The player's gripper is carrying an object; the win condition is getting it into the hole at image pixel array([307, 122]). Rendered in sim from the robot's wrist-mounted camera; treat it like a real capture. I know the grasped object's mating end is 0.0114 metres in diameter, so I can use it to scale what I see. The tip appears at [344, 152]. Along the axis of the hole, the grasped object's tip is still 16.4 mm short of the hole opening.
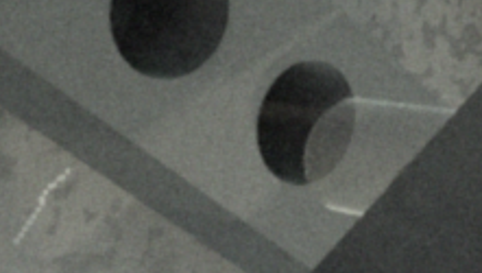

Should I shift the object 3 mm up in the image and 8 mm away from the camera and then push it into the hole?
Yes. It's already straight, so go ahead.
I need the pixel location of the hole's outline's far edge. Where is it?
[353, 129]
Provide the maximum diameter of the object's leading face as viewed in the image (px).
103 px
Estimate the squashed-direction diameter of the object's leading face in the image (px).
75 px
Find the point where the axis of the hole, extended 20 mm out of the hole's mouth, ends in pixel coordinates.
[431, 140]
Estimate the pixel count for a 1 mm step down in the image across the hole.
8.9
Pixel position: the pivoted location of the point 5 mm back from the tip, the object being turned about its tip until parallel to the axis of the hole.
[378, 158]
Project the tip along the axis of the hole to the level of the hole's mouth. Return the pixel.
[243, 136]
